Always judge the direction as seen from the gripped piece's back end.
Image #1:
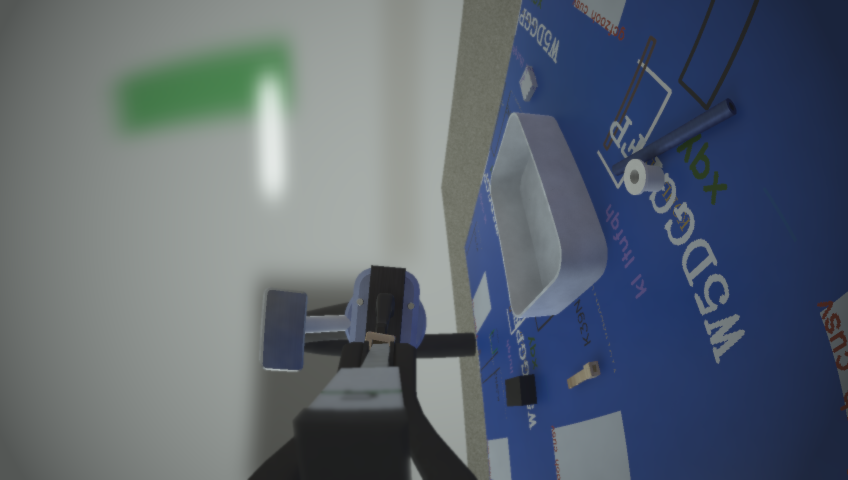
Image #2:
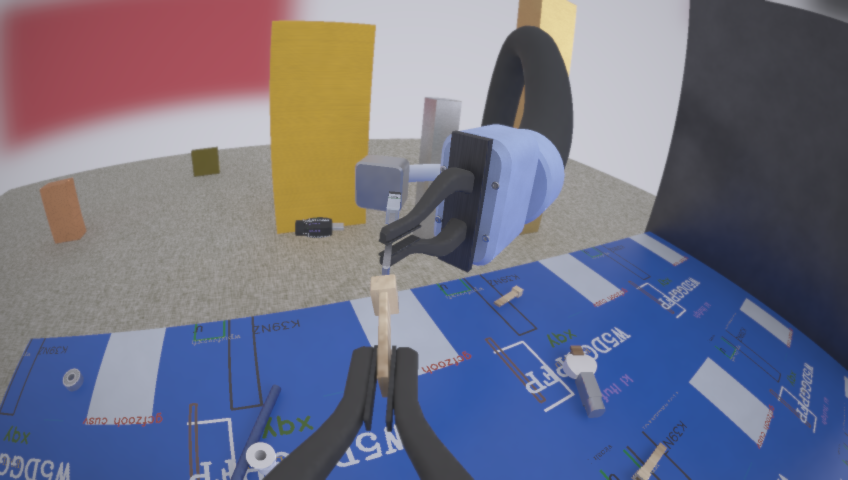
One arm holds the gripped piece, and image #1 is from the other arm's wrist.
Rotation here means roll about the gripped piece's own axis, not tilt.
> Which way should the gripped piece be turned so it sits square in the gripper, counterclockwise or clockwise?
clockwise
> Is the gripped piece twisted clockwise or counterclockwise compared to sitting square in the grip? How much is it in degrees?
counterclockwise, 5°
